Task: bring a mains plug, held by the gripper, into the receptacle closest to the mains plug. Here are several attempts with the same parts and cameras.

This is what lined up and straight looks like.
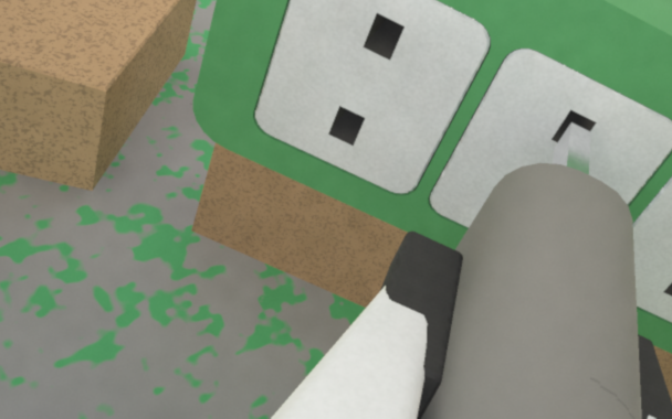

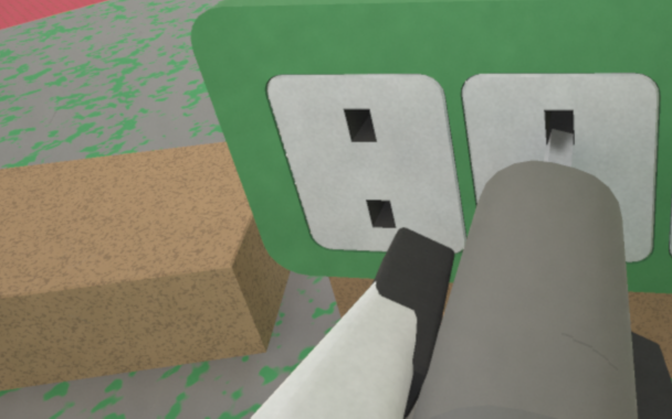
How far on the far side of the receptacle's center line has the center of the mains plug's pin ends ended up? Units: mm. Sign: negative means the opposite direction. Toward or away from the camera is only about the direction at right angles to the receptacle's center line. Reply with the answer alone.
3.5

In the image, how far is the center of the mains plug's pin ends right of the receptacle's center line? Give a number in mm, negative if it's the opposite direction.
-2.9

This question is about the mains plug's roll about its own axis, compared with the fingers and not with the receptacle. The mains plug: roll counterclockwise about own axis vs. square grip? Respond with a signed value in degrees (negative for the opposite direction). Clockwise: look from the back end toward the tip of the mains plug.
14

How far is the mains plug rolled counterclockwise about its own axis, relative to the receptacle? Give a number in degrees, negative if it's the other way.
-16
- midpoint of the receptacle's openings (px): [562, 175]

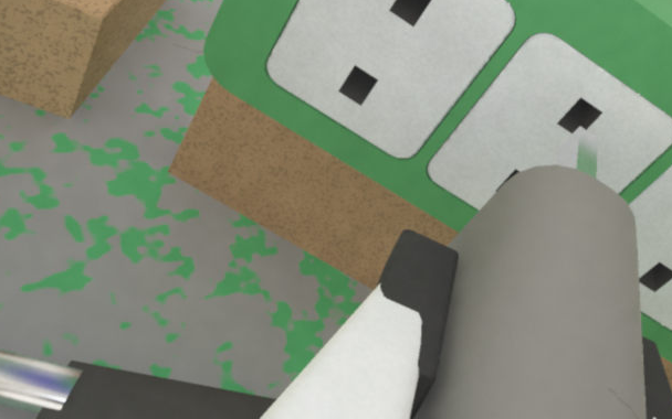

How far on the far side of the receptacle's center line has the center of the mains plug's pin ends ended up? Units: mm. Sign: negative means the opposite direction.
0.1

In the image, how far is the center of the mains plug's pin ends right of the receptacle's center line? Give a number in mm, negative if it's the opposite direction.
0.1

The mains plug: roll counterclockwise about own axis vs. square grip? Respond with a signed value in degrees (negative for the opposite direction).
-8

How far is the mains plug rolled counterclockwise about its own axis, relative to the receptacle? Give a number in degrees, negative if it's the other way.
0
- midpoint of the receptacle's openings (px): [546, 153]

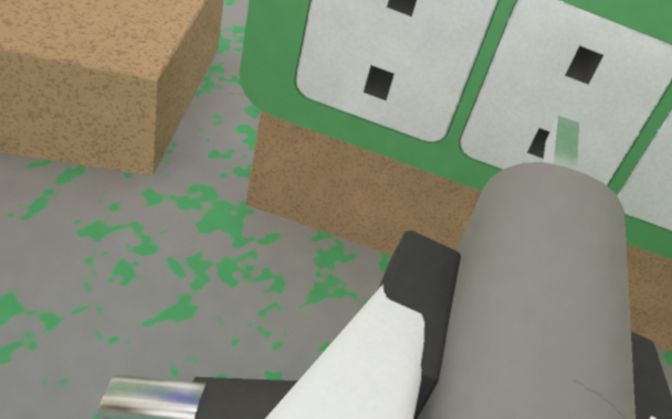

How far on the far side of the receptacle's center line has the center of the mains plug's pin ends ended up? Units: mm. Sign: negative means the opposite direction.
3.6

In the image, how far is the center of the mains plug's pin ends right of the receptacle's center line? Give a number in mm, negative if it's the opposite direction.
-2.8

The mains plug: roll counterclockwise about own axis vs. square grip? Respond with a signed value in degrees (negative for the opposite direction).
7

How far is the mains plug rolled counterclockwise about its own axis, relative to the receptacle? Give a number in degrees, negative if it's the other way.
2
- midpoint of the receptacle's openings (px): [563, 106]

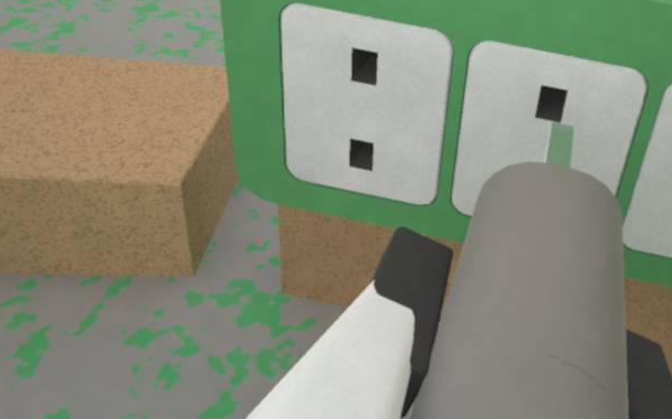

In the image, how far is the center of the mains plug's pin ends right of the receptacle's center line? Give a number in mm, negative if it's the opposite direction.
2.4

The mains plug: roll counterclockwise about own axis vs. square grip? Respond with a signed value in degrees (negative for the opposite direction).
17

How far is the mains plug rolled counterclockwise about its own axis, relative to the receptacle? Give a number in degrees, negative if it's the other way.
-1
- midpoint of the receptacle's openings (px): [541, 149]

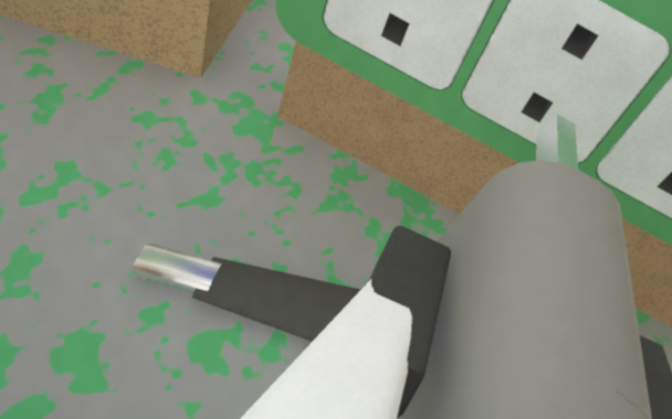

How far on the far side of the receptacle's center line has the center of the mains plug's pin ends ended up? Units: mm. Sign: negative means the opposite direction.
0.0

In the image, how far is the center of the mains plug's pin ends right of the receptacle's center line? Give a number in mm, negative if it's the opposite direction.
0.0

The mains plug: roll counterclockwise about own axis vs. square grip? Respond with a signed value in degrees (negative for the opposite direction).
-8

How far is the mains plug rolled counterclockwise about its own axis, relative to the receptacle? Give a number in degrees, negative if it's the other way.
-8
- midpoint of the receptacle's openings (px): [557, 76]

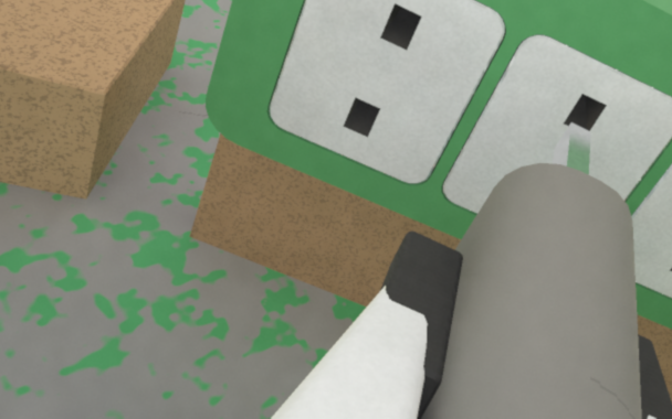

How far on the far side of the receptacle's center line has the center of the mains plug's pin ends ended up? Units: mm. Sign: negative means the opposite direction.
0.4

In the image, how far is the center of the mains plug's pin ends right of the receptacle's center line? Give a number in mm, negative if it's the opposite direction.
-2.3

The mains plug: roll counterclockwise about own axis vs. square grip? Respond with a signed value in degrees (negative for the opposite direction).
0

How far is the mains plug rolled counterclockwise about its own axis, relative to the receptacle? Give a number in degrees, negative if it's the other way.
0
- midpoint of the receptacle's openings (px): [557, 155]

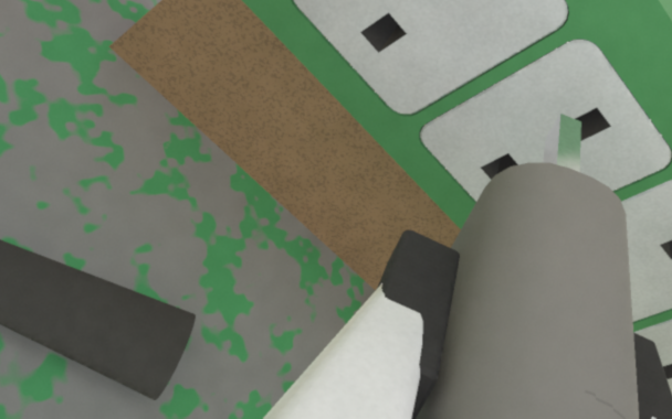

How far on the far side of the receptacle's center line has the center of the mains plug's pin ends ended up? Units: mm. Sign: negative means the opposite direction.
-3.6

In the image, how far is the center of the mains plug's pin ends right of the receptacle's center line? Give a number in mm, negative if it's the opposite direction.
-0.4

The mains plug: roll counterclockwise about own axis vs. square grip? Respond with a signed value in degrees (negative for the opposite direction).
2

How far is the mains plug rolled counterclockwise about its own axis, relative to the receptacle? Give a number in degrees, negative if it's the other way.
30
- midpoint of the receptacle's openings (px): [543, 147]
